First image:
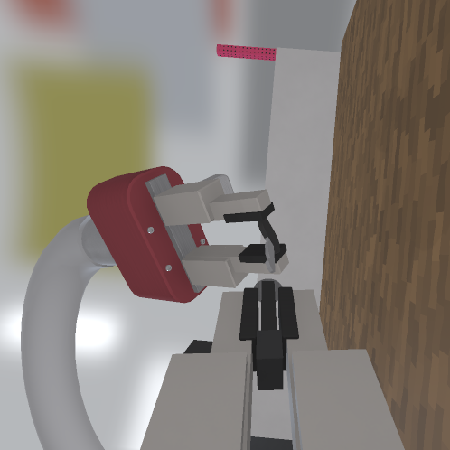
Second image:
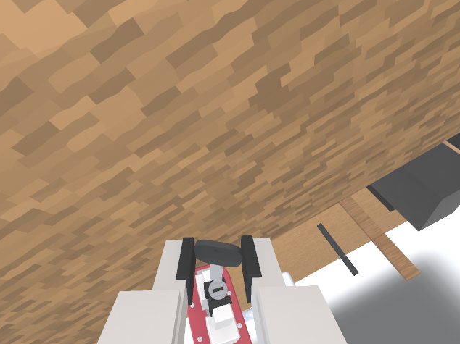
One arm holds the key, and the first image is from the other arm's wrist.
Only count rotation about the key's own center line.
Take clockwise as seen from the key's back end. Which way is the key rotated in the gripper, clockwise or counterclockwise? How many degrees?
Clockwise, 11.8°
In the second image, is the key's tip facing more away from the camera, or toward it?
Away
